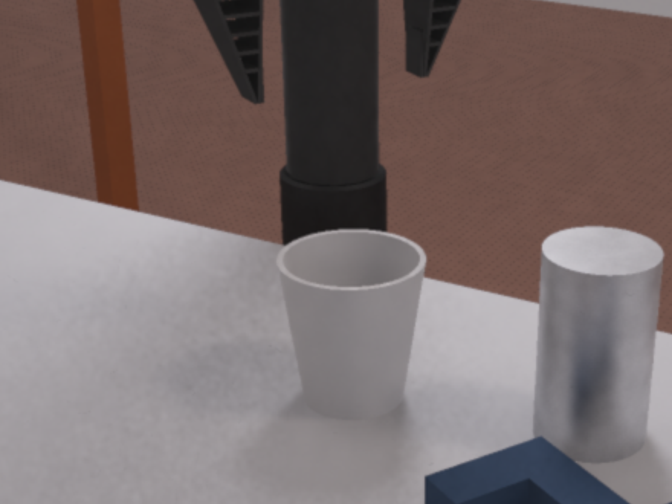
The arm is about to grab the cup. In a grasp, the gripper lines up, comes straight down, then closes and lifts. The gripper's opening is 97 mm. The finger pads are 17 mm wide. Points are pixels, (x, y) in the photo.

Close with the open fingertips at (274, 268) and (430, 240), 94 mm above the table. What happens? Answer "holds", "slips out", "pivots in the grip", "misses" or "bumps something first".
misses
